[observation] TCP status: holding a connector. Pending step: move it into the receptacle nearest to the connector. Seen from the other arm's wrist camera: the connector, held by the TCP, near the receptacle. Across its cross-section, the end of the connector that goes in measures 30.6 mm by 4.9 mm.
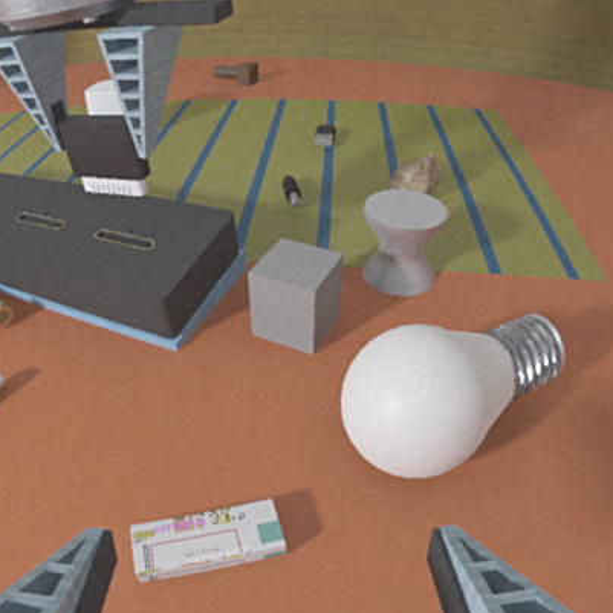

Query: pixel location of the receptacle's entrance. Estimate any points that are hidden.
[124, 239]
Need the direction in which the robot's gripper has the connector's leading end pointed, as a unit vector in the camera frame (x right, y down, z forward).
[0.12, 0.74, 0.66]
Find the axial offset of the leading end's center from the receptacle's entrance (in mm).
26.7
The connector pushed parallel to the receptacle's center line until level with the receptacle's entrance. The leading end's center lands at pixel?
[130, 241]
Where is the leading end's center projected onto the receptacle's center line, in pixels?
[109, 188]
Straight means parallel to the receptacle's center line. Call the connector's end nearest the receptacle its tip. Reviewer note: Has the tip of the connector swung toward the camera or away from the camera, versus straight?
The tip has swung 2.4° toward the camera.
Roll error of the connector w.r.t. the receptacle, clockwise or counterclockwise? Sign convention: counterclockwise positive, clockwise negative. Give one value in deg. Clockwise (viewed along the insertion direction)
+3.2
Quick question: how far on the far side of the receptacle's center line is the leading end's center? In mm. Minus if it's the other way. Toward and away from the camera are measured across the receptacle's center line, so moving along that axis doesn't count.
-3.4
